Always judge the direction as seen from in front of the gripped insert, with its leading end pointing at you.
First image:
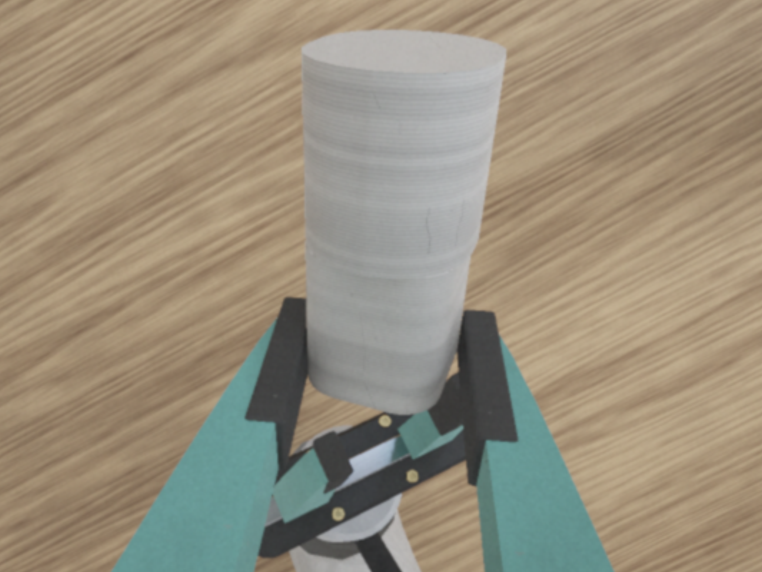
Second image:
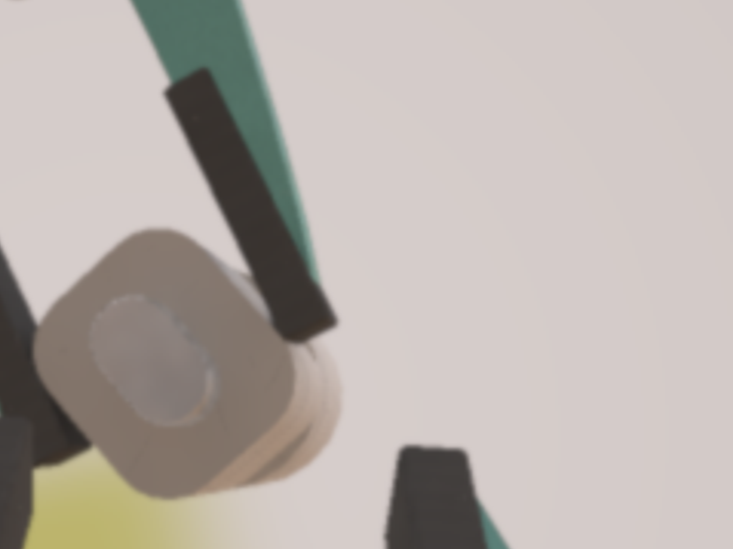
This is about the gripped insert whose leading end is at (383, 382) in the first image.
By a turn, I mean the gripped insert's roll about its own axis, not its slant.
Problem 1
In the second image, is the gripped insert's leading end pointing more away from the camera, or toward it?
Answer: Toward
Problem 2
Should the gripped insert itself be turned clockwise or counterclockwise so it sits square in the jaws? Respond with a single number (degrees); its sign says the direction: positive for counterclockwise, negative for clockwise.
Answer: -15.2
